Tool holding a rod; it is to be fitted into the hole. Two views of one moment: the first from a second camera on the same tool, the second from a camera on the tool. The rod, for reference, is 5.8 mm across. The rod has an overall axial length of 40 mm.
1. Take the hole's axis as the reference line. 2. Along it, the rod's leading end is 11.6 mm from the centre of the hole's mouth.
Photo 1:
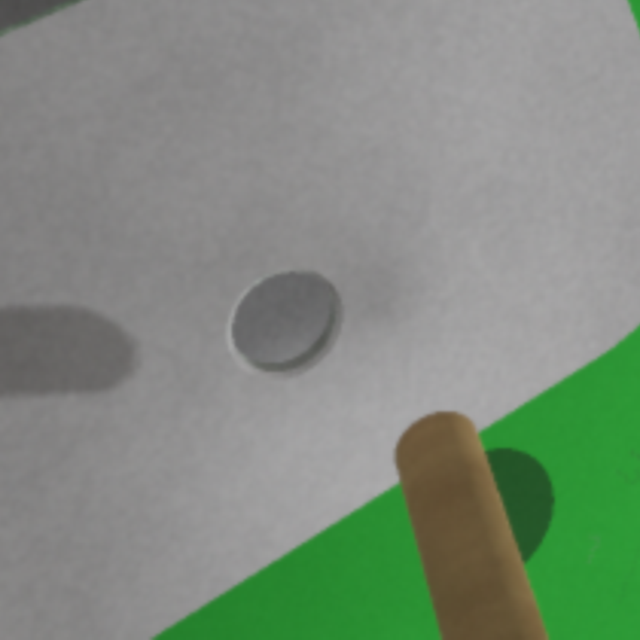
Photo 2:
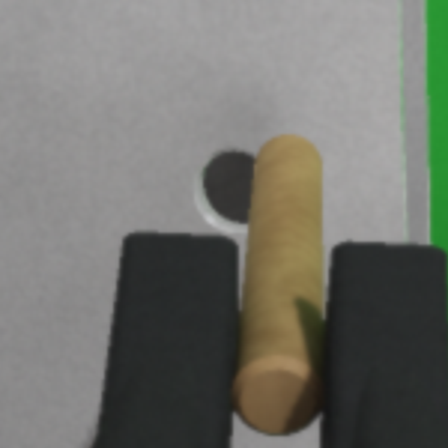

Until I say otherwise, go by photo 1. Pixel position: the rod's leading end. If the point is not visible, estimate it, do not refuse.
[434, 441]

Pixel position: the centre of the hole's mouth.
[285, 323]

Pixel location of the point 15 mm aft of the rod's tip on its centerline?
[483, 601]

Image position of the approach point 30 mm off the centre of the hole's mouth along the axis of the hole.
[389, 506]

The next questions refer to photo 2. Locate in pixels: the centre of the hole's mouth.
[234, 191]

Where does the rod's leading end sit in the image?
[288, 163]

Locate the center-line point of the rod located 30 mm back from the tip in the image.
[281, 327]

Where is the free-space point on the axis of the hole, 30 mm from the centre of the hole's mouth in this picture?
[132, 282]

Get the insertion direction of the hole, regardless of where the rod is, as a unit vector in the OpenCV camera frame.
[0.24, -0.34, 0.91]

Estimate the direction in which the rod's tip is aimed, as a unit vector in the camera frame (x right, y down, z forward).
[0.03, -0.48, 0.87]

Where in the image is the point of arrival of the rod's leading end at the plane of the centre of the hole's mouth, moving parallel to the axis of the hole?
[317, 137]

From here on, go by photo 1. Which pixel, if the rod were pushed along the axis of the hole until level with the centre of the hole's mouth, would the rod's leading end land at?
[392, 378]

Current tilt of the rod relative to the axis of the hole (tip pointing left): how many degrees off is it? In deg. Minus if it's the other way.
-5

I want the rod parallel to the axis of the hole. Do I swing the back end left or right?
right

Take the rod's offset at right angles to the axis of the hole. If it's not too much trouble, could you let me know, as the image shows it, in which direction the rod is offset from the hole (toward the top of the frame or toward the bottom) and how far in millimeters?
Toward the bottom of the frame, 5.8 mm

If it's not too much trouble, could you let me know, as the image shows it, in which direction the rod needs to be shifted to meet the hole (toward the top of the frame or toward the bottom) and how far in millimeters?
Toward the top of the frame, 5.8 mm

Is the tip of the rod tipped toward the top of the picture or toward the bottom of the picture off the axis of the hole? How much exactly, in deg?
up, 14°

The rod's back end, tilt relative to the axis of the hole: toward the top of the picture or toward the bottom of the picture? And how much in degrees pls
down, 14°
